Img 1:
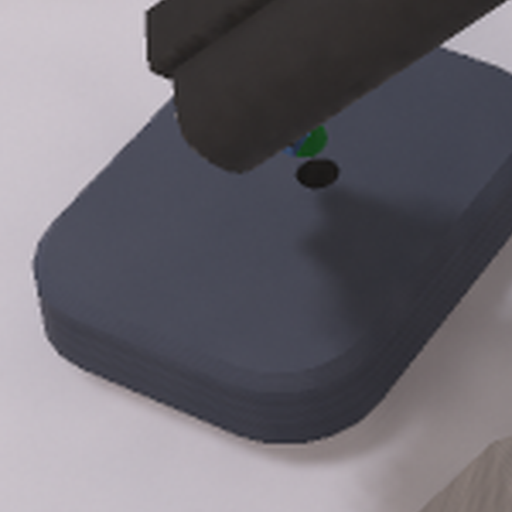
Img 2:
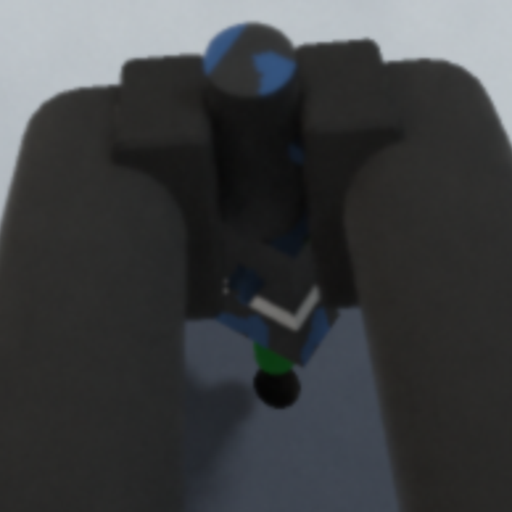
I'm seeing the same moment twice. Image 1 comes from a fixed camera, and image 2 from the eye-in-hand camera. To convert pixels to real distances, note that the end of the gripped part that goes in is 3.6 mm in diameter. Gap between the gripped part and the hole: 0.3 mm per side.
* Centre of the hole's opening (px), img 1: (317, 173)
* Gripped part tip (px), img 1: (308, 141)
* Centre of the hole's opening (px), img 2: (277, 385)
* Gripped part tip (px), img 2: (276, 355)
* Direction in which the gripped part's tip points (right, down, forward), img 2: [0.09, 0.66, 0.74]
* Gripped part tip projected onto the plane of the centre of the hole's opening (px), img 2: (260, 379)
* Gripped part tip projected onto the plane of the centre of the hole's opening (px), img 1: (313, 184)

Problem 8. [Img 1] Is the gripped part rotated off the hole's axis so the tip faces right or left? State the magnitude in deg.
Unclear from this view: somewhere between 17° left and 12° right. I'd look again from closer, or from another side.

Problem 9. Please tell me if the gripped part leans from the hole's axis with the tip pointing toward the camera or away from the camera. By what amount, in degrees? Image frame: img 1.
Can't tell exactly from this view: probably between 2° away and 30° away. A closer look or another angle would help.

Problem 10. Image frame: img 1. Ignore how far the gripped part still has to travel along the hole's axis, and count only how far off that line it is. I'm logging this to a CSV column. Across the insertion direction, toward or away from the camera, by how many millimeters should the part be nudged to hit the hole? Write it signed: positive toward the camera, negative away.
-1.4
